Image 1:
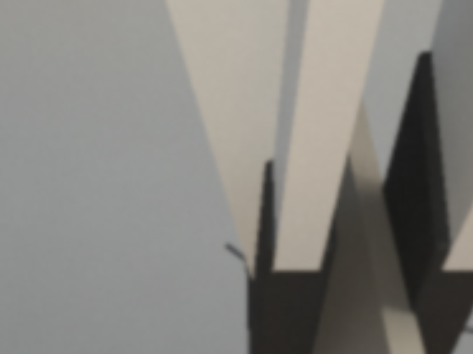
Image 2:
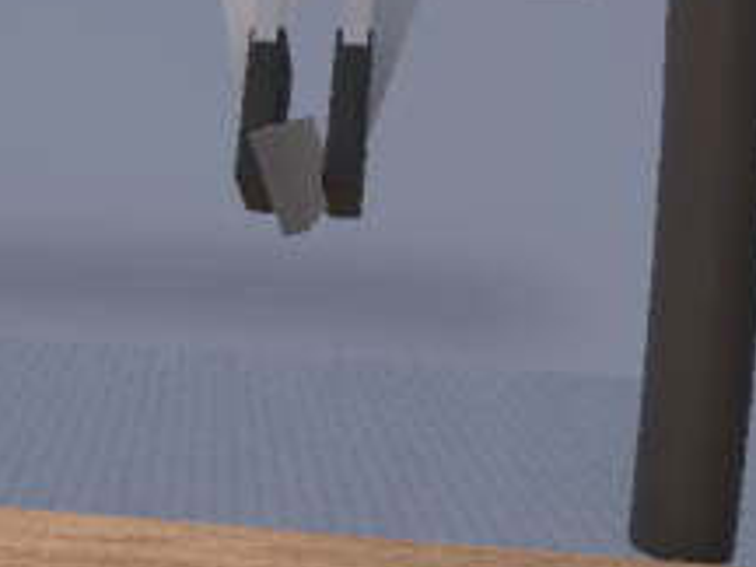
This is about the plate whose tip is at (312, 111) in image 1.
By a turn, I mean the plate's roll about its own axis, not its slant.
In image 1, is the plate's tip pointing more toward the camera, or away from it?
away
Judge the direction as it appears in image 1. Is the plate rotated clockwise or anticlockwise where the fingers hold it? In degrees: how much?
clockwise, 22°
